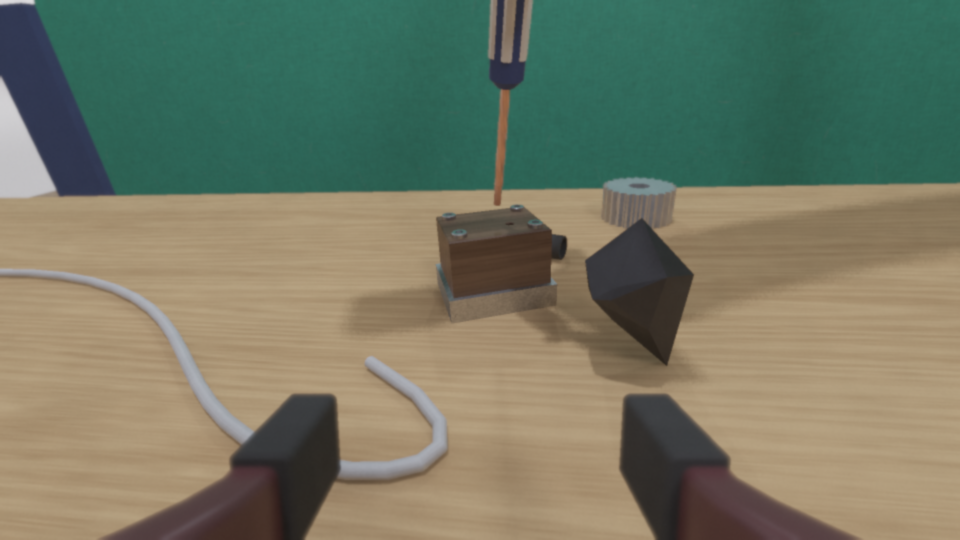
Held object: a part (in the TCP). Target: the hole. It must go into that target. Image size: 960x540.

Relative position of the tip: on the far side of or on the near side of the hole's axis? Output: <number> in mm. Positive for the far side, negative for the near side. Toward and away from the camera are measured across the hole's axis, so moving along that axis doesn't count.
-1
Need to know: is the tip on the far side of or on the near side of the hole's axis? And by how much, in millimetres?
Near side, 1 mm
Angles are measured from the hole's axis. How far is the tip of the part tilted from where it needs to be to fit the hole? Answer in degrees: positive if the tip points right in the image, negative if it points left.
-5°
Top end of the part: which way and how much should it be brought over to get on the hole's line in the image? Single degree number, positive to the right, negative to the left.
-5°
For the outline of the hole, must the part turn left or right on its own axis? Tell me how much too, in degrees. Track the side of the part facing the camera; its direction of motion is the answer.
Unclear from this view: somewhere between 50° left and 11° right. A closer look or another angle would help.
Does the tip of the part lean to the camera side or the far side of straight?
It leans to the far side, by 16°.
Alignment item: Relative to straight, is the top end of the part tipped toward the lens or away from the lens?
The top end is tipped 16° toward the lens.
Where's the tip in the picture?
(497, 204)
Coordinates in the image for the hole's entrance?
(509, 223)
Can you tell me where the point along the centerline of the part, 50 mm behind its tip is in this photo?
(505, 85)
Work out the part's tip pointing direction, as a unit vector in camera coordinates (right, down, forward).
[-0.03, 0.74, 0.67]
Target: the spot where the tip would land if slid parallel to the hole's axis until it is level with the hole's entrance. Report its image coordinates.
(497, 224)
